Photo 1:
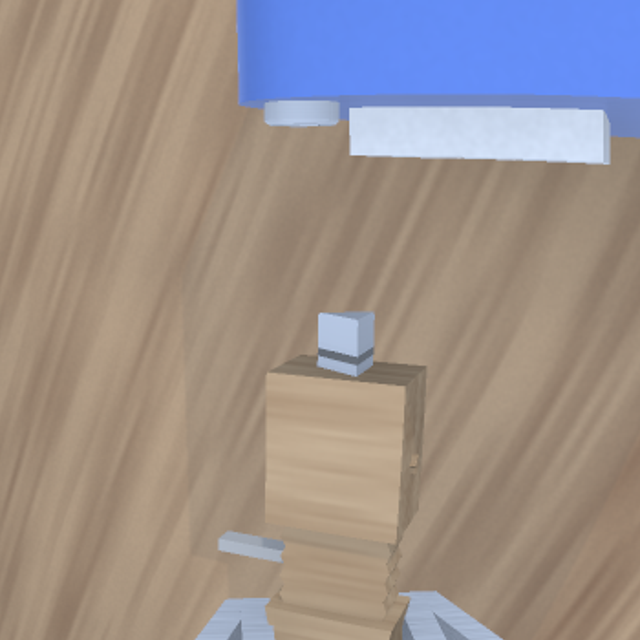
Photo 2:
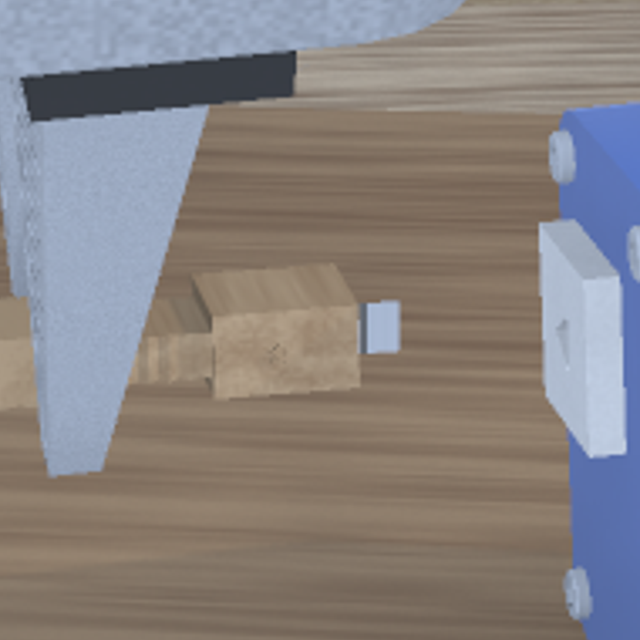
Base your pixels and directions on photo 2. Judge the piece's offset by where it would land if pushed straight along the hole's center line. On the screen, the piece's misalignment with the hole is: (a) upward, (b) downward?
(a) upward
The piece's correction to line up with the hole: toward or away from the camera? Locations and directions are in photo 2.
Toward
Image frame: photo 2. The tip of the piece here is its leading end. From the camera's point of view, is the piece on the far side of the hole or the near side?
The far side
